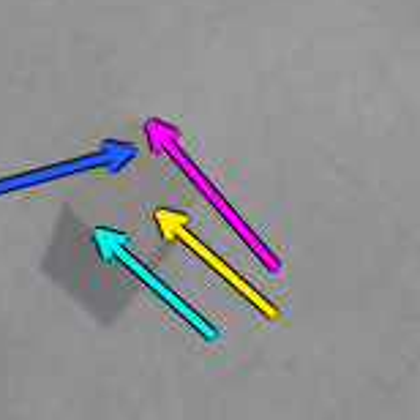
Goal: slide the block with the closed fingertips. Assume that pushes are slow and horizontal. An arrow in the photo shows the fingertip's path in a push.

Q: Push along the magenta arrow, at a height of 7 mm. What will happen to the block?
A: It slides, and turns counterclockwise by about 55° (seen from above).
